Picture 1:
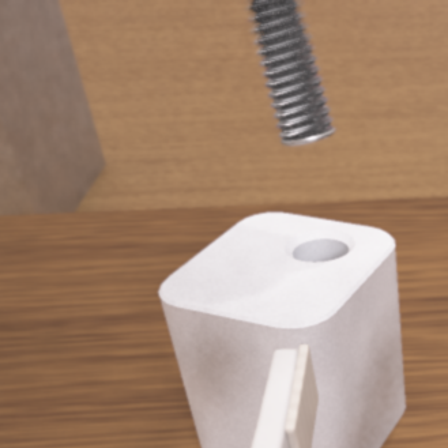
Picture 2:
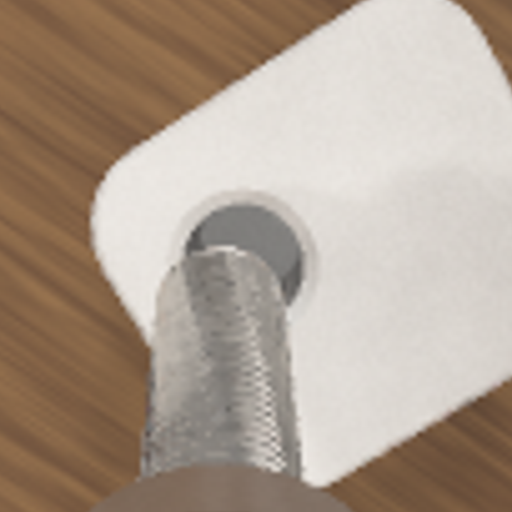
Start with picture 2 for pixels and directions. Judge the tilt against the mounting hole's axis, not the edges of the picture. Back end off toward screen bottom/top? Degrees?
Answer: Toward screen bottom, 12.5°
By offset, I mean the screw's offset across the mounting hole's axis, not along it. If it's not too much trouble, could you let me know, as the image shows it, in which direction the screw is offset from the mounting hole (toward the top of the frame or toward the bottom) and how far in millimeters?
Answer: Toward the bottom of the frame, 1.7 mm
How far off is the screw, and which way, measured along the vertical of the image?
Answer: 1.7 mm toward the bottom
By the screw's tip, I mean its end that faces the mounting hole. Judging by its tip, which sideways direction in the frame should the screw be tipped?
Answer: Right
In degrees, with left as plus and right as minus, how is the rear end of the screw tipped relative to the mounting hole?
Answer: -2.3°
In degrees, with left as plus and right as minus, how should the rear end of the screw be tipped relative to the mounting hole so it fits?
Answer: +2.3°
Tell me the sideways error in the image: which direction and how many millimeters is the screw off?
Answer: Left, 1.6 mm
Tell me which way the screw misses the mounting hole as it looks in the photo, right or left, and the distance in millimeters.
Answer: Left, 1.6 millimeters
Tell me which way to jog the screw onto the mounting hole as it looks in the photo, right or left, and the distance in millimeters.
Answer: Right, 1.6 millimeters
